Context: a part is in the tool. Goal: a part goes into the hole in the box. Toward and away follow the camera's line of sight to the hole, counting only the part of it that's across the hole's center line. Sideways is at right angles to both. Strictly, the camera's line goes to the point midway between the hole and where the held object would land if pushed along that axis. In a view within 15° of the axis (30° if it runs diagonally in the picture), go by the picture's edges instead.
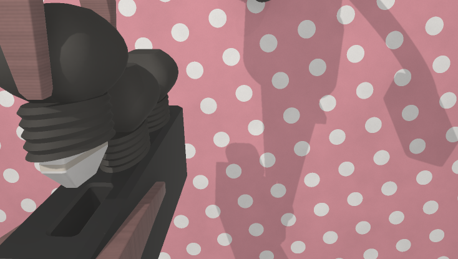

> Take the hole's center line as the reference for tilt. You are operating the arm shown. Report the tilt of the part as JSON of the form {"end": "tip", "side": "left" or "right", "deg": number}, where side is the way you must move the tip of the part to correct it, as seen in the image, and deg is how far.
{"end": "tip", "side": "right", "deg": 3}
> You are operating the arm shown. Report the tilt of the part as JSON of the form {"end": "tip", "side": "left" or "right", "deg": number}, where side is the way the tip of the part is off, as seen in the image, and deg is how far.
{"end": "tip", "side": "left", "deg": 3}
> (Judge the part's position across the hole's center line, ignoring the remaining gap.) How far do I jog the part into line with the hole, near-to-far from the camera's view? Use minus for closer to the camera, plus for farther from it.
+2.8 mm
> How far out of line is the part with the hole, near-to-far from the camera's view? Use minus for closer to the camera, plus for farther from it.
-2.8 mm
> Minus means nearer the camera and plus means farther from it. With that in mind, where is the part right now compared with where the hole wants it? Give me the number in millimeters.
-2.8 mm
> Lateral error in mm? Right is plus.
1.0 mm
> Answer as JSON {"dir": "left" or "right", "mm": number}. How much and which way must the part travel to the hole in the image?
{"dir": "left", "mm": 1.0}
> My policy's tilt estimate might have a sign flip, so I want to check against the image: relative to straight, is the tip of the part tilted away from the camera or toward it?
The tip is tilted toward the camera.
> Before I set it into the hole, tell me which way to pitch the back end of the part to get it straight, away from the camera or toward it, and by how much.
Toward the camera by 9°
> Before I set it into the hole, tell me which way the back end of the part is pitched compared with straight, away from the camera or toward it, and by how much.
Away from the camera by 9°
